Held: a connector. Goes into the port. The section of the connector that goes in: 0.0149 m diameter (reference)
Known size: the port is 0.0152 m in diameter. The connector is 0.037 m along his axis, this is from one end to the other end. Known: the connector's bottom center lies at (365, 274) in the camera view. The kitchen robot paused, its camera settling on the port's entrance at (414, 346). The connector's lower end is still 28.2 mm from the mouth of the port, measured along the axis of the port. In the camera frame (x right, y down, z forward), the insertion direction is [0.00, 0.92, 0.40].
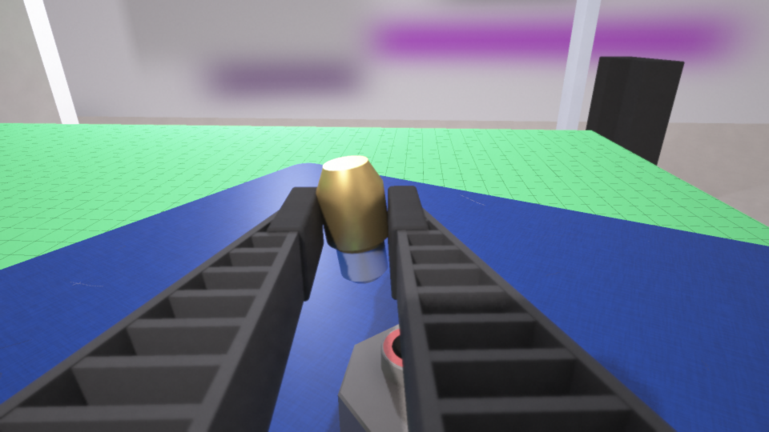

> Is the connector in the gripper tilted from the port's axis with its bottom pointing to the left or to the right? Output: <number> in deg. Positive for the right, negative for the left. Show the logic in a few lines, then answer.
Bottom at (365, 274)
30 mm back along its center line: (349, 185)
If it were straight, that would be at (363, 184)
The difference has a component of 13.9 px to the left
At about 3.5 px/mm, that's 13.9 / 3.5 = 4.0 mm
Its back end leans asin(4.0 / 30) = 8° that way, so its bottom points to the right
=> 8
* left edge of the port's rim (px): (391, 346)
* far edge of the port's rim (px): (413, 331)
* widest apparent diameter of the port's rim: 45 px
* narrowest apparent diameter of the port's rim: 30 px
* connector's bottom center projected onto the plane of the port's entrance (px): (367, 345)
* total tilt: 8°
